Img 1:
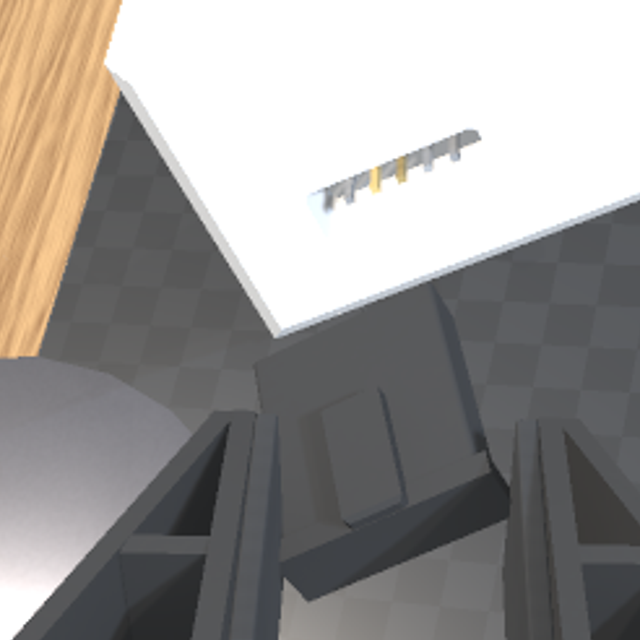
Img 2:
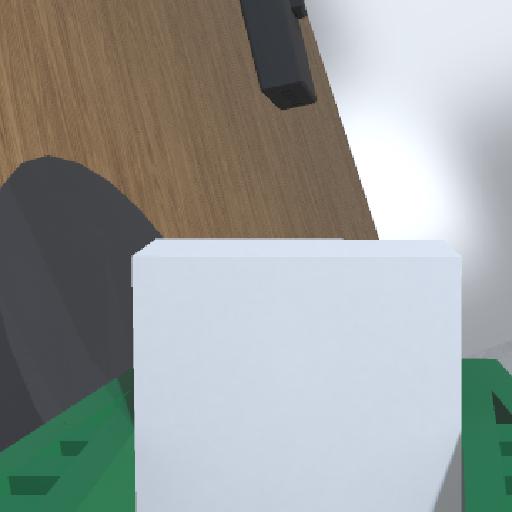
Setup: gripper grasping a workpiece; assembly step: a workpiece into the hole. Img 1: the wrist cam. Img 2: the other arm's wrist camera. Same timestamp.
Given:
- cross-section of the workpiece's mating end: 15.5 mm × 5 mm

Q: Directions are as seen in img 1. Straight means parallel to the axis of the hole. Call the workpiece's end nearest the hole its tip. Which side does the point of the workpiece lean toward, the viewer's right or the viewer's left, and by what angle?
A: The viewer's left, 11°

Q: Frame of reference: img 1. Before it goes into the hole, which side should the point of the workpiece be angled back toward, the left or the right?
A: It should be angled back toward the right.

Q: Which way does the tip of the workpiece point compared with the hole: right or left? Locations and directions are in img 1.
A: Left

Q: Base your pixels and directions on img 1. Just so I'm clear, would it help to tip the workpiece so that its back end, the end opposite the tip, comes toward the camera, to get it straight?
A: Yes

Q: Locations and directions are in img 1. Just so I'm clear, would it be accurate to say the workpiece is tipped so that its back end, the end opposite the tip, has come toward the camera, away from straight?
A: No

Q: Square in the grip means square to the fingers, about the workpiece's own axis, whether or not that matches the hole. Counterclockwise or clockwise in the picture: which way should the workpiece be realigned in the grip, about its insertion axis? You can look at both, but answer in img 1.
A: clockwise

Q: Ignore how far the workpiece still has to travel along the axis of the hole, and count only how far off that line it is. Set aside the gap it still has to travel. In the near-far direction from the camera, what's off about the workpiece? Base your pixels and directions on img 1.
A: It's too far from the camera.

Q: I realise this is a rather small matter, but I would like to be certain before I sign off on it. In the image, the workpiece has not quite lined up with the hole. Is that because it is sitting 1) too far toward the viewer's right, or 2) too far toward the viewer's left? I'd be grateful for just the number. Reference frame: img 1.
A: 2

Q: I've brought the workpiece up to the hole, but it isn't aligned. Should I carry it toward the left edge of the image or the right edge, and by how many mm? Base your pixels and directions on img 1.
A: The right edge, 3 mm
